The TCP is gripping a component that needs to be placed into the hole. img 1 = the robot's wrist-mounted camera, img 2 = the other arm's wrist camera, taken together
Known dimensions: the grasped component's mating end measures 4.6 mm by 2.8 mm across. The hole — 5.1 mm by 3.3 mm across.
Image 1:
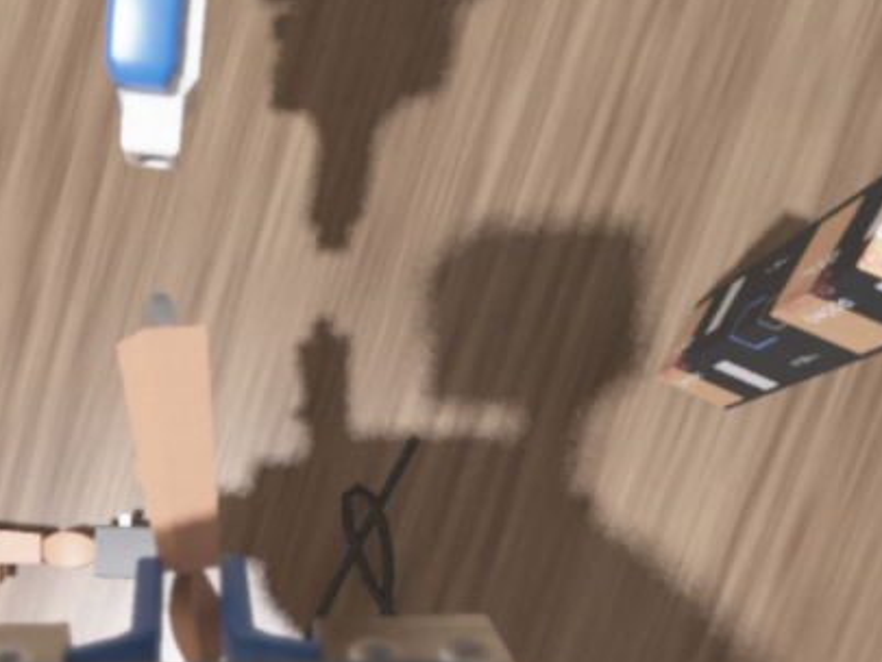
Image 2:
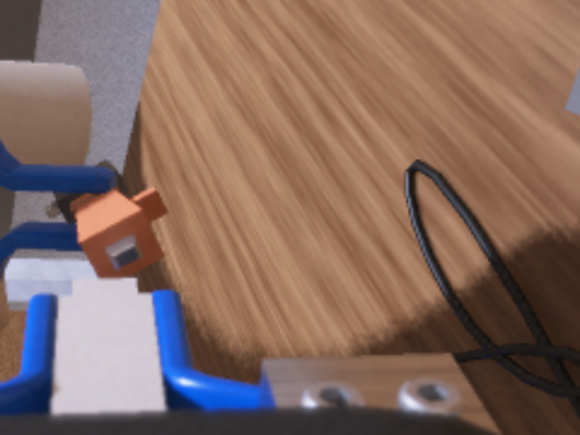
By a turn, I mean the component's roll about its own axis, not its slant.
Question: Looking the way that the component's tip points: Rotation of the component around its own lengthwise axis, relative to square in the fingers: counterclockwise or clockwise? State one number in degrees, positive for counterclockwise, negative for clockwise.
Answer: -24
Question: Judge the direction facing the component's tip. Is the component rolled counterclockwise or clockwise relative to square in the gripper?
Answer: counterclockwise
